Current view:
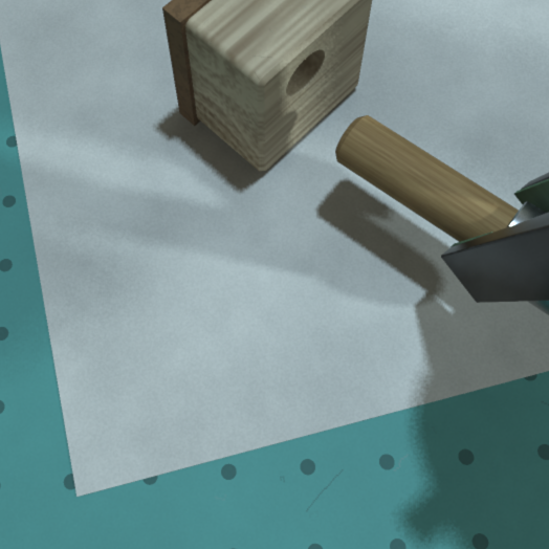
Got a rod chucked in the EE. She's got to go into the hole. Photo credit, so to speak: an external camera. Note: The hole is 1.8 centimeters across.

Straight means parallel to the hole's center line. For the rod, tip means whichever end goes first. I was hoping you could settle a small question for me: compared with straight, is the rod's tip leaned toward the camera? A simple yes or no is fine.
Yes
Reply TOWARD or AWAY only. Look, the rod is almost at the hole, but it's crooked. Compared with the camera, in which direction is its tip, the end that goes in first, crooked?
TOWARD
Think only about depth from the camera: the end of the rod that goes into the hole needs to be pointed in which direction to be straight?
Away from the camera
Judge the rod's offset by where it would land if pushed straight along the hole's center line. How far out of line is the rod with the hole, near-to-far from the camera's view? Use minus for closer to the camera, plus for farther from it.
+8 mm
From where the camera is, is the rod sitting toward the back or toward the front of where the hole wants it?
back
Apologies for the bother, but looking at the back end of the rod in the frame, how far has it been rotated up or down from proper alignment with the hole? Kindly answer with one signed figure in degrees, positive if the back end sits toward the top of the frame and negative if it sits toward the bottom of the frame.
+6°
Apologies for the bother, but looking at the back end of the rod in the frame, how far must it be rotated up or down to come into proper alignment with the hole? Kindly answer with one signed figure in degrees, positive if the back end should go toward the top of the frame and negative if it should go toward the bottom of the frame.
-6°
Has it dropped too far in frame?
Yes
